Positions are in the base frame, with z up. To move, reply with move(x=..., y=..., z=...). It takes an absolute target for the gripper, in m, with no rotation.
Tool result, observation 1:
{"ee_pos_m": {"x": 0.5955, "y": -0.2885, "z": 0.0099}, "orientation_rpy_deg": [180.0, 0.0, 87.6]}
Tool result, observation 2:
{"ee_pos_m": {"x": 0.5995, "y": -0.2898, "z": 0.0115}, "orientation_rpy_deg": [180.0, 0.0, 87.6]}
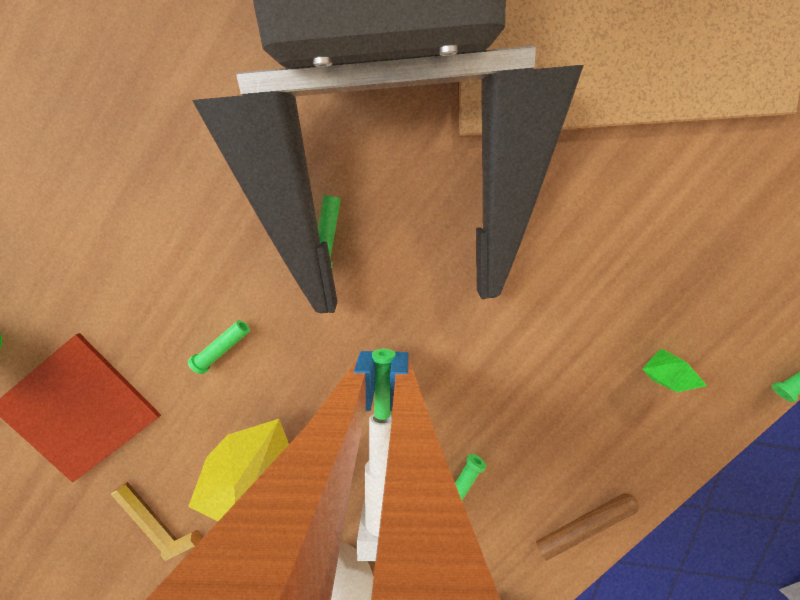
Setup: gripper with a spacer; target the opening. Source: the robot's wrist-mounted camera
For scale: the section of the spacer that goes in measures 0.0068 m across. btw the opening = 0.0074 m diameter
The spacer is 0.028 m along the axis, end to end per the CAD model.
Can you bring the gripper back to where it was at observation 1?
move(x=0.5955, y=-0.2885, z=0.0099)

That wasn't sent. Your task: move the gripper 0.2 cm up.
move(x=0.5995, y=-0.2898, z=0.0135)
